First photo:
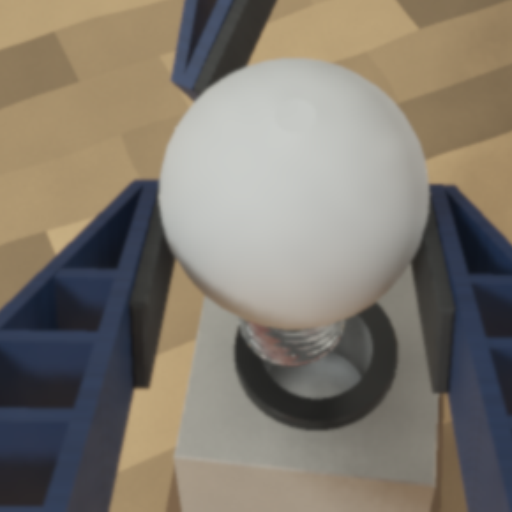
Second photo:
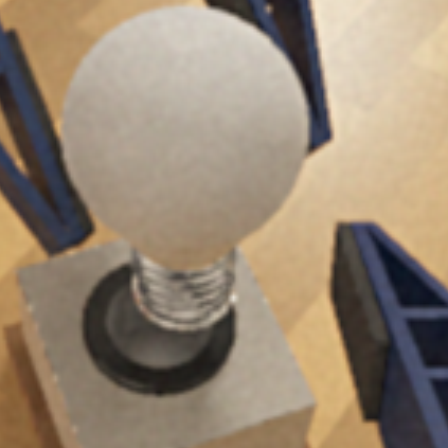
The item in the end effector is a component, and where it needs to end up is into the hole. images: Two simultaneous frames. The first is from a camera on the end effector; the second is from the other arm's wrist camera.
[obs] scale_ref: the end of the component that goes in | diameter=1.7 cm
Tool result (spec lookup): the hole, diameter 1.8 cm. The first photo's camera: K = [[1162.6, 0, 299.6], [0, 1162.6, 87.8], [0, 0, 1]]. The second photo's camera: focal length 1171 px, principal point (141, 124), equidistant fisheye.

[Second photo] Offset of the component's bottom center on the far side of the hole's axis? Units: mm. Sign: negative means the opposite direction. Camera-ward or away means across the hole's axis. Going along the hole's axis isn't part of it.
+1.5
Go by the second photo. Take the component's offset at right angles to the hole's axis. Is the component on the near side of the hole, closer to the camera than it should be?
No
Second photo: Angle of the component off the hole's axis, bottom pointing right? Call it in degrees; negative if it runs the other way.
+3
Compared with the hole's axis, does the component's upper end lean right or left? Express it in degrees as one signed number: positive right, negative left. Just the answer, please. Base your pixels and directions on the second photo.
-3
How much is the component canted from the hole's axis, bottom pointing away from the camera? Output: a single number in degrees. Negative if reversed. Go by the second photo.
-5
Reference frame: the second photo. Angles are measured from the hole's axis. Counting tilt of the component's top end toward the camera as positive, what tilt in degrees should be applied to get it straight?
5°
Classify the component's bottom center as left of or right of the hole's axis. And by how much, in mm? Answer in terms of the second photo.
Right, 3.7 mm
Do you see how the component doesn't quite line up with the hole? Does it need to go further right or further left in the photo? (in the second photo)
It needs to go further left.
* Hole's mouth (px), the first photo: (316, 346)
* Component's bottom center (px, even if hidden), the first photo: (292, 318)
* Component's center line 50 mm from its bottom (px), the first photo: (295, 140)
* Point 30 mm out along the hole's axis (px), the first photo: (321, 240)
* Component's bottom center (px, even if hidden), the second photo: (184, 290)
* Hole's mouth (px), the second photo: (159, 320)
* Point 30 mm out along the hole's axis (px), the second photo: (165, 218)
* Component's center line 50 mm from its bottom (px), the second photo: (184, 66)
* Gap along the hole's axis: 7.6 mm
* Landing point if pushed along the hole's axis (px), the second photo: (182, 314)
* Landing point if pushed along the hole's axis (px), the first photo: (291, 342)
